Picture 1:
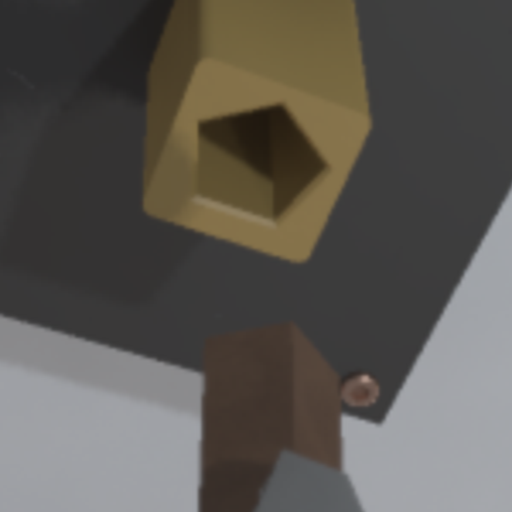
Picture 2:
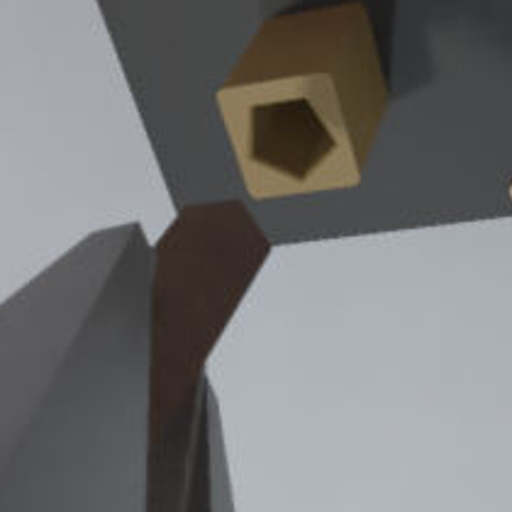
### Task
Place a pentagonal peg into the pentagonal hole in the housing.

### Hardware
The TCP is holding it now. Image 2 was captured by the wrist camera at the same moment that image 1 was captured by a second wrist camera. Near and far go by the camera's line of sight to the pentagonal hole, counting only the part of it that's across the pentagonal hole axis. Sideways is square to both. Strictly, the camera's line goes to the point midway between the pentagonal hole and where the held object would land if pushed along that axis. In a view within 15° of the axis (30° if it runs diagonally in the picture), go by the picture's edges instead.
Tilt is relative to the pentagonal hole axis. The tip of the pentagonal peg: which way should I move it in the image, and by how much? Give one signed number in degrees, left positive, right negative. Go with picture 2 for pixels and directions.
3.6°
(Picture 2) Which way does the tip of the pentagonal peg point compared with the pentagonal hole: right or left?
Right
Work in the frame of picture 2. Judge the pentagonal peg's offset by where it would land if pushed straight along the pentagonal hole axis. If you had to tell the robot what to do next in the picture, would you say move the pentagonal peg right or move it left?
I'd say move it right.
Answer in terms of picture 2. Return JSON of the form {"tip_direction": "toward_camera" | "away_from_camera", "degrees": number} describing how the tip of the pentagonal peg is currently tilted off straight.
{"tip_direction": "away_from_camera", "degrees": 3.7}
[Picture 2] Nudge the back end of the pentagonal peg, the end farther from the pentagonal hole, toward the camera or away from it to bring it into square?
Away from it
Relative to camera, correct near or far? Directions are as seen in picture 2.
Far
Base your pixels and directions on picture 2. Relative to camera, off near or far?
Near
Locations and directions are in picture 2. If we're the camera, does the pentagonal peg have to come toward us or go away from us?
away from us
